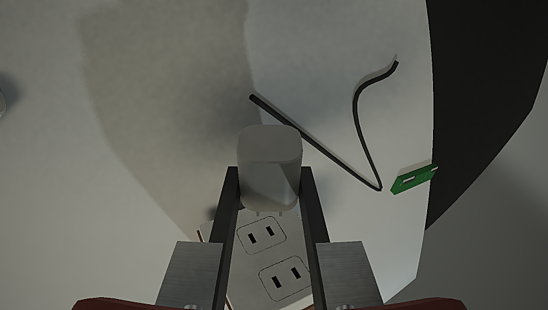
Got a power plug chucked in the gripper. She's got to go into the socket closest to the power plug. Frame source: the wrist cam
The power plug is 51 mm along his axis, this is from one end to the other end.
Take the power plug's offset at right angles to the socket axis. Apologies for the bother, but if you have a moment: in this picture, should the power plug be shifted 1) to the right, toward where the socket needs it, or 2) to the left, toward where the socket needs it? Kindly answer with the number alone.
2
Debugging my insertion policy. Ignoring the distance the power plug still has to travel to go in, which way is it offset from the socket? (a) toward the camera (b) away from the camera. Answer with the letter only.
a
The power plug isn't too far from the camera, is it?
No, it isn't.
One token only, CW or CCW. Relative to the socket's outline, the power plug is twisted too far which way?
CW
